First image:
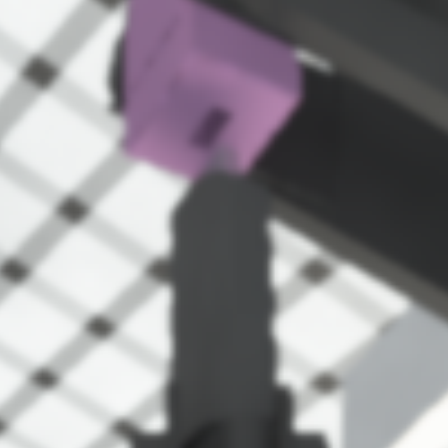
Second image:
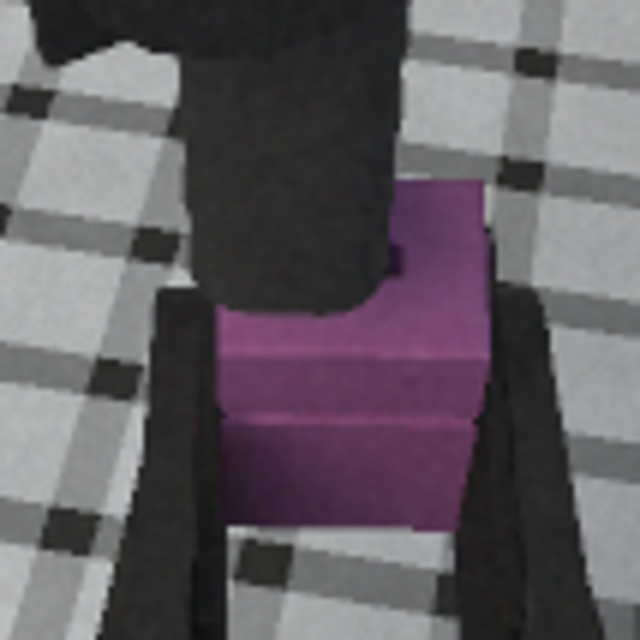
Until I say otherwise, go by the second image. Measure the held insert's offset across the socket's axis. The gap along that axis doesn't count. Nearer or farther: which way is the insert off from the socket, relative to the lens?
Nearer
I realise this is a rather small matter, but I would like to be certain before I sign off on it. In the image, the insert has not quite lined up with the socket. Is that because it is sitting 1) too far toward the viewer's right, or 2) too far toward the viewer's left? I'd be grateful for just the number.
2
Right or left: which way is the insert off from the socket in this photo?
It's off to the left.
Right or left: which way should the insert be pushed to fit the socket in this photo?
It should be pushed to the right.
